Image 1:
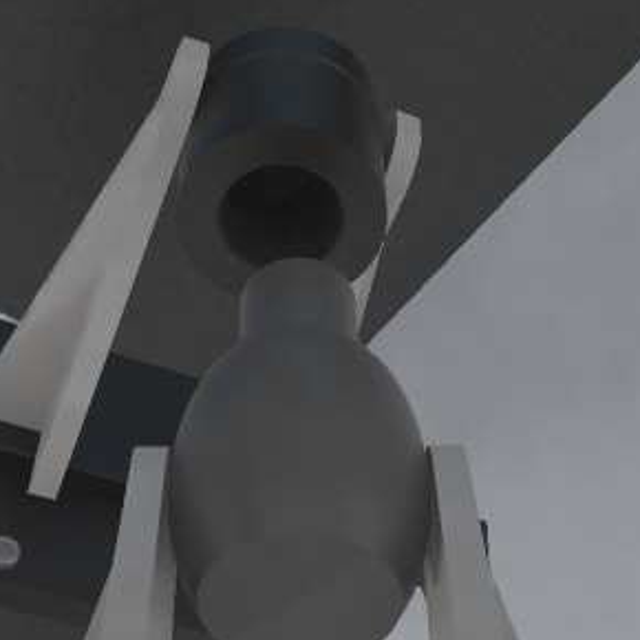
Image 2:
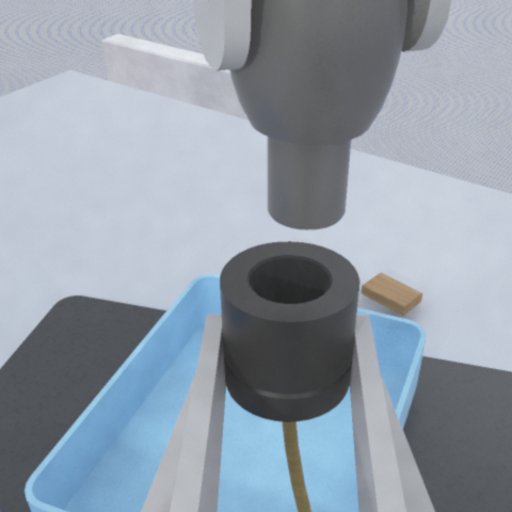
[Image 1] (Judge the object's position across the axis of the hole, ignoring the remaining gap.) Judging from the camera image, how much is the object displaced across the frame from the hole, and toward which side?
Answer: 1.9 mm toward the right

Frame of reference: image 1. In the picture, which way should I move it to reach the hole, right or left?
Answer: left

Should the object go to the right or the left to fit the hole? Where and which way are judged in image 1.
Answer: It should go to the left.

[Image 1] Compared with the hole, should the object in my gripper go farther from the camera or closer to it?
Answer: It should go closer to the camera.

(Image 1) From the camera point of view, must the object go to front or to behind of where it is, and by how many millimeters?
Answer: To front, 1.5 mm
